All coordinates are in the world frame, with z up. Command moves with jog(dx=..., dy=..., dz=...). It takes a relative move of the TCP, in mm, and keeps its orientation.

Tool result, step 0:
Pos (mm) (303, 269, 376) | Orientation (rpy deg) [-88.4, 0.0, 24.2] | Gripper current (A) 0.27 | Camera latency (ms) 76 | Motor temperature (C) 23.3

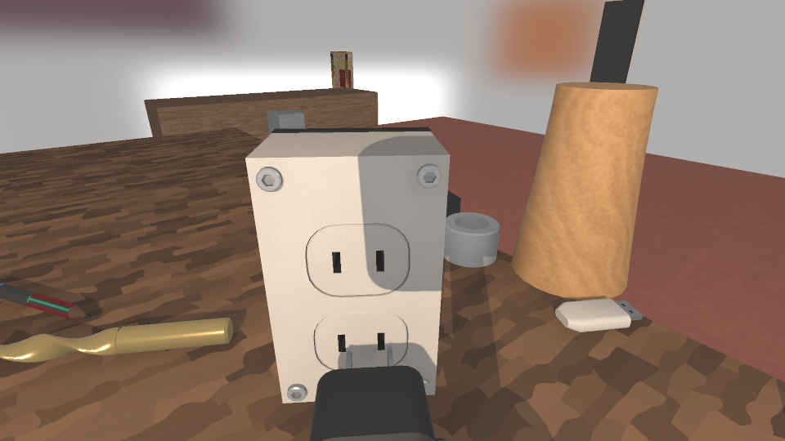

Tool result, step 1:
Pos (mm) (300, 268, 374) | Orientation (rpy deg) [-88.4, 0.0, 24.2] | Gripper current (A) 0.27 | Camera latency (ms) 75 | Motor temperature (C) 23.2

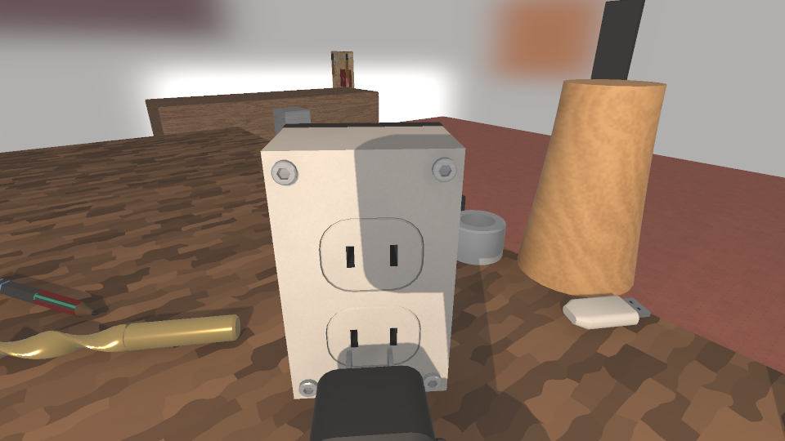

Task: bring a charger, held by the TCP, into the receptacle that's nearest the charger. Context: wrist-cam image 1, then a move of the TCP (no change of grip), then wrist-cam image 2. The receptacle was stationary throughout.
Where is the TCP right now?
(300, 268, 374)

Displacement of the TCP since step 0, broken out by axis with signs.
(-3, -1, -2)
